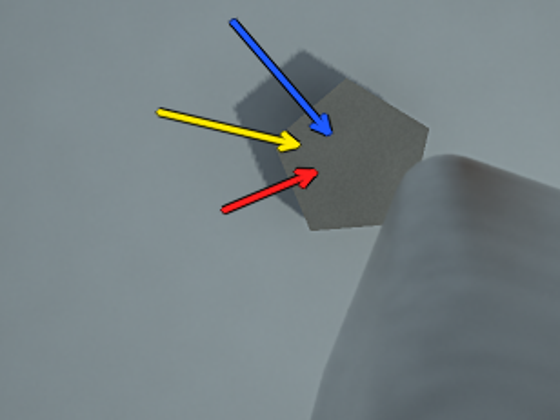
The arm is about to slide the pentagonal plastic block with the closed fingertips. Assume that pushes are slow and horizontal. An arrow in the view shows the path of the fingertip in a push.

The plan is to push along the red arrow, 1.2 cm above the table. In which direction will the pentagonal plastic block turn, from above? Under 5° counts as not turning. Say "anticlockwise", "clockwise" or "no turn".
no turn
